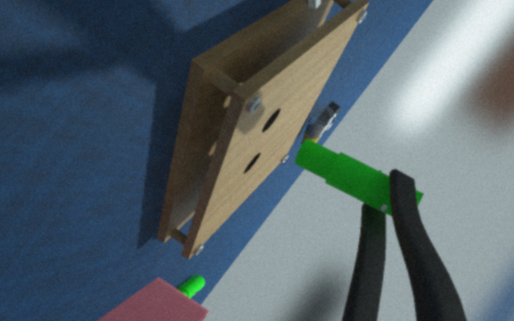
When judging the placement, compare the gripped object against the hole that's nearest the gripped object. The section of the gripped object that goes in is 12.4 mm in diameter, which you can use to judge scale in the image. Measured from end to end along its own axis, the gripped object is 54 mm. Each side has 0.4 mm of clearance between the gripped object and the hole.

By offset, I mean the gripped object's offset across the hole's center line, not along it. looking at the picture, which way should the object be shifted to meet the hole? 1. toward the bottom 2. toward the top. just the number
2
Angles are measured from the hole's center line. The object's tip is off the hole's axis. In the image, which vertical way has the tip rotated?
Down
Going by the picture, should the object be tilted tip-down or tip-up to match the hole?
tip-up
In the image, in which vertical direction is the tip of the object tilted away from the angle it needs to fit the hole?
Down
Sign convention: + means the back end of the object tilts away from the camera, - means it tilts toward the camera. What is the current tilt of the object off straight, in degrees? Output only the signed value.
-9
